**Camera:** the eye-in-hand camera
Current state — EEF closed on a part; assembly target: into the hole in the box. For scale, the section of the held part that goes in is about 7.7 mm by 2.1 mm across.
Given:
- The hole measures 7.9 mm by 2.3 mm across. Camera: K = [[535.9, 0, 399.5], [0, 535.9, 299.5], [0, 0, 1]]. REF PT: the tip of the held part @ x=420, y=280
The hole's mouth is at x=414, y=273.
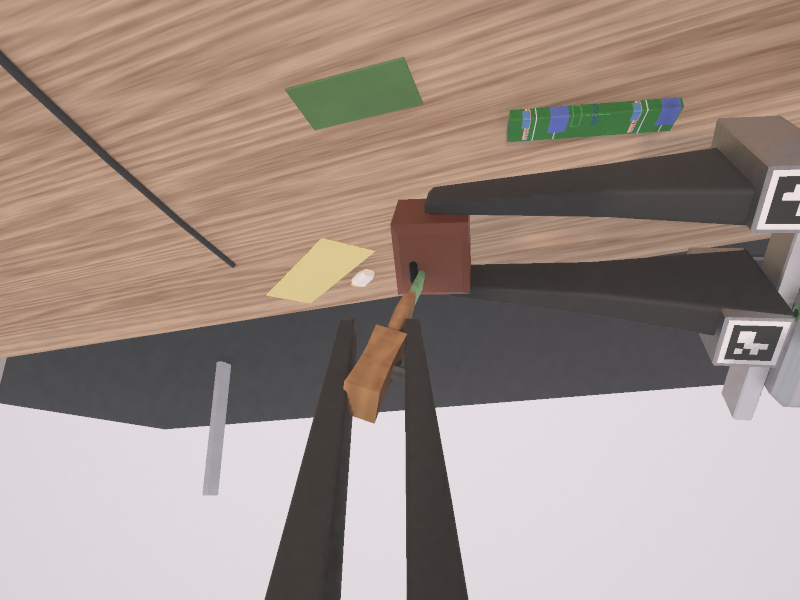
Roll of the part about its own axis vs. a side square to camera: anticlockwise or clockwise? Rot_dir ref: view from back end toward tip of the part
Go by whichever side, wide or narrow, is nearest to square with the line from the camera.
Anticlockwise

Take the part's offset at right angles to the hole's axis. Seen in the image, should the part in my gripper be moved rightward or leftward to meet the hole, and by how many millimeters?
Leftward, 2.4 mm

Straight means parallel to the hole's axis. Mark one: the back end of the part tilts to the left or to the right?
left

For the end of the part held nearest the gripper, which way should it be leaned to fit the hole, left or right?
right

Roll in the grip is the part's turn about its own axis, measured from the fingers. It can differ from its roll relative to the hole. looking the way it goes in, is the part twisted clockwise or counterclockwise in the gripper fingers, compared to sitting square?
clockwise

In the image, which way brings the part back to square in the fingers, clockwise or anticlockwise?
anticlockwise

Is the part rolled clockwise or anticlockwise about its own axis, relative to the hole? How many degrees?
Clockwise, 14°

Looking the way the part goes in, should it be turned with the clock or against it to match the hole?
Against it

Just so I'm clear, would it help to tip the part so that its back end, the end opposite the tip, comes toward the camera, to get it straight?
Yes

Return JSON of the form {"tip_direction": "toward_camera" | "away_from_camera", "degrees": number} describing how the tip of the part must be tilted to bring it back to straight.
{"tip_direction": "away_from_camera", "degrees": 3}

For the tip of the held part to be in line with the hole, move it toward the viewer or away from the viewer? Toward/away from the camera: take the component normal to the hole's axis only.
Toward

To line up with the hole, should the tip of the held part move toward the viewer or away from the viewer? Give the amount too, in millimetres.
Toward, 1.4 mm

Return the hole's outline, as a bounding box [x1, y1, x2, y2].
[409, 262, 418, 284]

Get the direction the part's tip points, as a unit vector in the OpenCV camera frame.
[0.29, -0.55, 0.78]

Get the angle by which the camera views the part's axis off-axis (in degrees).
36°

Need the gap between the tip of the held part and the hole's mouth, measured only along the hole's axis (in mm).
1.0 mm

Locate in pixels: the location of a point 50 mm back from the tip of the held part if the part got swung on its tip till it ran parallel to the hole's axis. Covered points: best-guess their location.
x=400, y=395

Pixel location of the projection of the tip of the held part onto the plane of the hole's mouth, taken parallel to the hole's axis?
x=421, y=278
